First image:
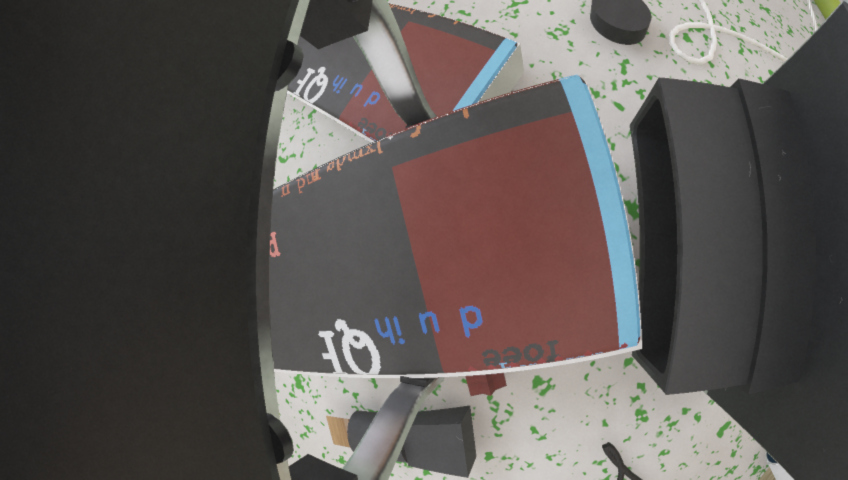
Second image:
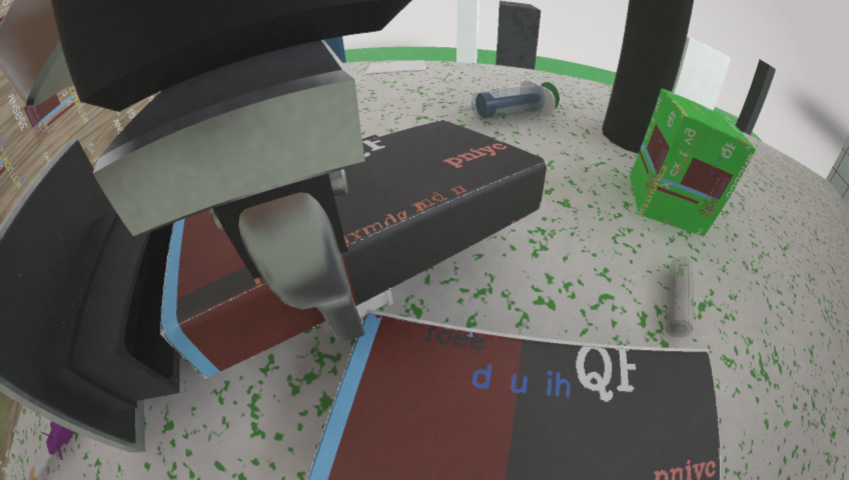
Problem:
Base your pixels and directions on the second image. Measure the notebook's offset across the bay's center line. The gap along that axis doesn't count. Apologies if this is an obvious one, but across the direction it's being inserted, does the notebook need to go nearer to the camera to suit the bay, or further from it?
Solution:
further
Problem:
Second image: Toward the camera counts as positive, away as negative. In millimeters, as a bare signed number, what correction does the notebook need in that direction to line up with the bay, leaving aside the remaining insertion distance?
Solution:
-5.3
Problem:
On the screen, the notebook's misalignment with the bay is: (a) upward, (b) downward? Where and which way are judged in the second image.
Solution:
(b) downward
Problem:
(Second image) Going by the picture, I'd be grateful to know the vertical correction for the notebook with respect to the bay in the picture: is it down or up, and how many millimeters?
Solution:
Up, 3.3 mm
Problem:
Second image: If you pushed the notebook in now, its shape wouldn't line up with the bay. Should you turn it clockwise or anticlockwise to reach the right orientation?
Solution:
Turn it anticlockwise.
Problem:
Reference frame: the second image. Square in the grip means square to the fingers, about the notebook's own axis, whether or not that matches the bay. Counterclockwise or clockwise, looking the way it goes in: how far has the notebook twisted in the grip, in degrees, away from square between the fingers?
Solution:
clockwise, 9 degrees
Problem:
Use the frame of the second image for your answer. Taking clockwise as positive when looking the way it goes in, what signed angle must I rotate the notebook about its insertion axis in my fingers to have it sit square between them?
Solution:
-9°
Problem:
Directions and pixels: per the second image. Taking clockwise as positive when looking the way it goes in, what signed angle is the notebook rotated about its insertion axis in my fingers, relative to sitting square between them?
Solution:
9°
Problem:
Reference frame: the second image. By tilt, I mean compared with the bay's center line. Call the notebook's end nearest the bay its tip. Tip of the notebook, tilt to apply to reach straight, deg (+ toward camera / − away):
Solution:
-12°
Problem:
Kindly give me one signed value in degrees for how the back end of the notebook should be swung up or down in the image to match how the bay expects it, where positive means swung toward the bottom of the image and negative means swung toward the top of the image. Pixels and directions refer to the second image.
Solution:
+6°
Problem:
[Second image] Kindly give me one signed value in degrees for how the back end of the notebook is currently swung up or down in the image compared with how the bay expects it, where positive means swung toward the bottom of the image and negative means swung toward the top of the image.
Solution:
-6°
